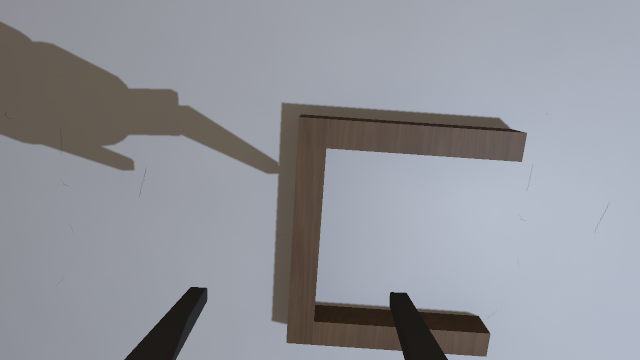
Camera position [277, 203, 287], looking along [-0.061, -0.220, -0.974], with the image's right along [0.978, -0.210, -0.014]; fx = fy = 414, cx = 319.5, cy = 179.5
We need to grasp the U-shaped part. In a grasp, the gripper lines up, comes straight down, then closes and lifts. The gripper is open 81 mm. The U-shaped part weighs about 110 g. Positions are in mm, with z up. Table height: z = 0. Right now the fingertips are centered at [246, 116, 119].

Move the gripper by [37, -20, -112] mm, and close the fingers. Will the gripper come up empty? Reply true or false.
true
